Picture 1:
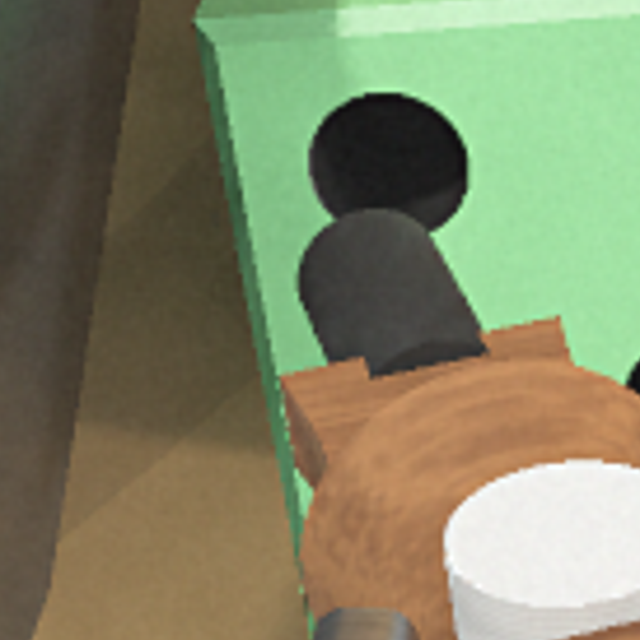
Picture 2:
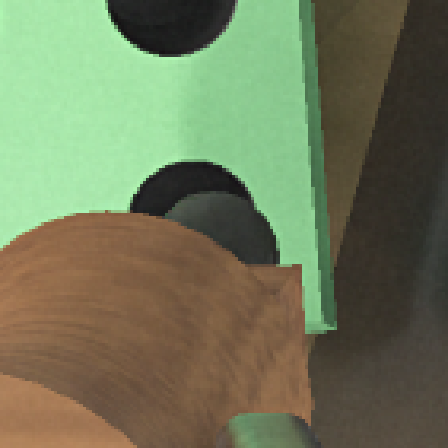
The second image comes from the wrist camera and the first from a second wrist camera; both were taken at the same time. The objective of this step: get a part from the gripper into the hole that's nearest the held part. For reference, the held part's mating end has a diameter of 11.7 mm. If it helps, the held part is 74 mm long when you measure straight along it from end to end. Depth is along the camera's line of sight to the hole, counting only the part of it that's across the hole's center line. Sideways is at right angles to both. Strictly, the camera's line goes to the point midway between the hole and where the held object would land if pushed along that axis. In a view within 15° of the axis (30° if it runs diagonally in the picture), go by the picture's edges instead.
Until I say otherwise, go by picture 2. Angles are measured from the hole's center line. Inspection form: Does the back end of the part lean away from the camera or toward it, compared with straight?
The back end leans 9° toward the camera.
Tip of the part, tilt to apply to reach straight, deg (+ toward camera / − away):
9°
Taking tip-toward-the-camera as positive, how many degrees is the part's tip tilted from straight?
-9 degrees
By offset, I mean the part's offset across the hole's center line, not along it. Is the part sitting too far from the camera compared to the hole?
No
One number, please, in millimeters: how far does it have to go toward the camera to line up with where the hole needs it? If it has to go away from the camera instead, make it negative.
-2 mm
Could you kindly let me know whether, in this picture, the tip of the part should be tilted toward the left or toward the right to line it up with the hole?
The tip should be tilted toward the left.
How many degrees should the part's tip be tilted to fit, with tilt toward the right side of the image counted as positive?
-15°
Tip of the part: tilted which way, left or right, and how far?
15° to the right
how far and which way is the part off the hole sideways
1 mm right
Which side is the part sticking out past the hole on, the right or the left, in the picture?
right
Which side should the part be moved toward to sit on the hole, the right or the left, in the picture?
left
